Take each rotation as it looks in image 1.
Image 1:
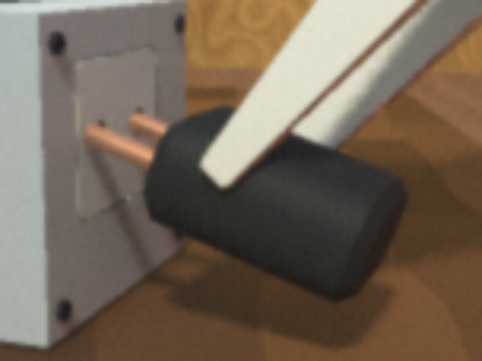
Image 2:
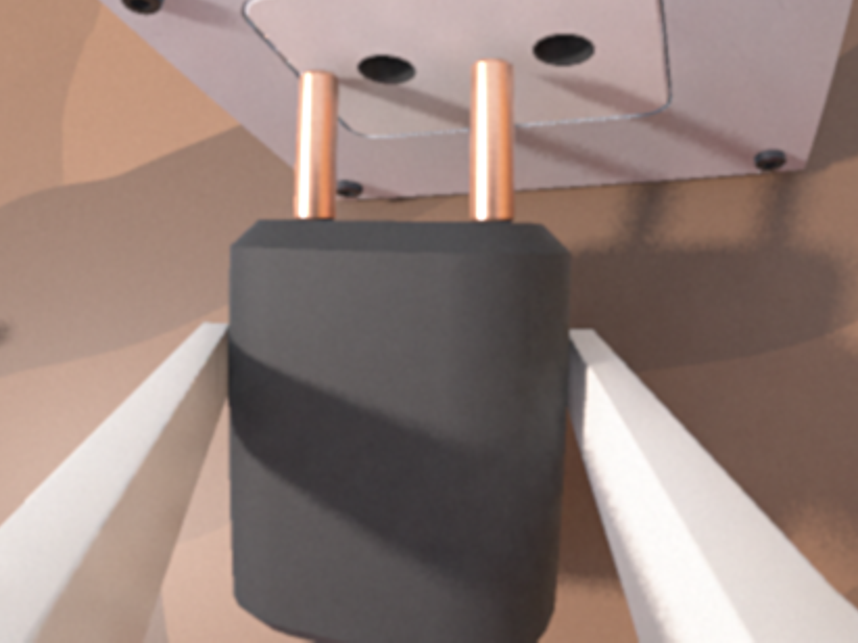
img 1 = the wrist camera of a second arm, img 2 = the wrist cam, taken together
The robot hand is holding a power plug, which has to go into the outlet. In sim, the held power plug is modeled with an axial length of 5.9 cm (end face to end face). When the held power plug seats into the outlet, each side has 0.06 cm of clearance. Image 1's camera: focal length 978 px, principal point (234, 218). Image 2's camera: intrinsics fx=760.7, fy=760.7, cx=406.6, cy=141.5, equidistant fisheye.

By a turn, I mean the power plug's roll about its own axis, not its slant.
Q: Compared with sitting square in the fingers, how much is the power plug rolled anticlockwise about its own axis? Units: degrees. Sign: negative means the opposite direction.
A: 20
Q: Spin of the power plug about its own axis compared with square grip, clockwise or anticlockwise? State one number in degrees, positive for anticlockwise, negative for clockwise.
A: 20
